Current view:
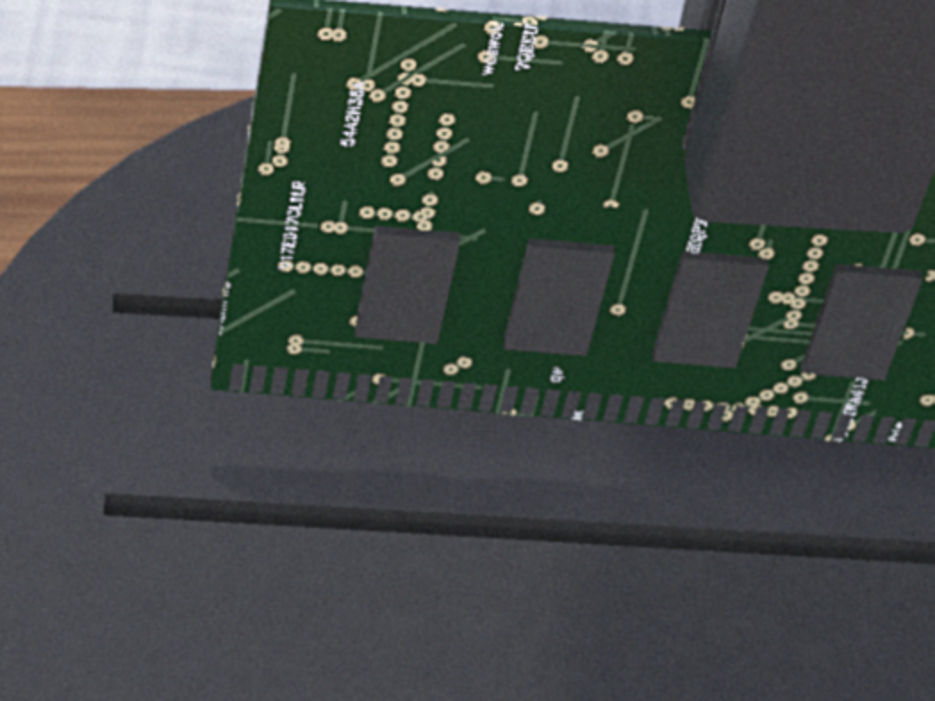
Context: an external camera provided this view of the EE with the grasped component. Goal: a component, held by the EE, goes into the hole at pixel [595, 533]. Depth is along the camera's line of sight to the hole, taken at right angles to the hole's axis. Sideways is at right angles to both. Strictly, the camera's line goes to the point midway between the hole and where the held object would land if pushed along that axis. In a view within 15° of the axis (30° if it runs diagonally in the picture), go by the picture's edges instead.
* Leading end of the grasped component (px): (698, 425)
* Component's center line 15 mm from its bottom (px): (734, 315)
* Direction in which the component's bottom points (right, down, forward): [-0.06, 0.74, 0.67]
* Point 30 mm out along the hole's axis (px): (649, 328)
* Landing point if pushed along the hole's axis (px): (680, 488)
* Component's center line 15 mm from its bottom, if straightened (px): (729, 321)

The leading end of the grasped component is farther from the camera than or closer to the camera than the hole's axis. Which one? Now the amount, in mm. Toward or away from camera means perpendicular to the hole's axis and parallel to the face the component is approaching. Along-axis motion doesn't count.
8.5 mm farther

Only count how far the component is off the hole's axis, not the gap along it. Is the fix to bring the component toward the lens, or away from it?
Toward the lens, 8.5 mm.

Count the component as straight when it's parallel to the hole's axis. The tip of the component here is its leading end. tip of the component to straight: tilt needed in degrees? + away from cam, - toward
+3°

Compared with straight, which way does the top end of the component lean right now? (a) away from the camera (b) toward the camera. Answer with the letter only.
a

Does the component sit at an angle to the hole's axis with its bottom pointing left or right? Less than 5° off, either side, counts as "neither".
neither

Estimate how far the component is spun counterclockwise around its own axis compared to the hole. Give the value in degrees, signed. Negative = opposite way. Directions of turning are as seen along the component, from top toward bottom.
0
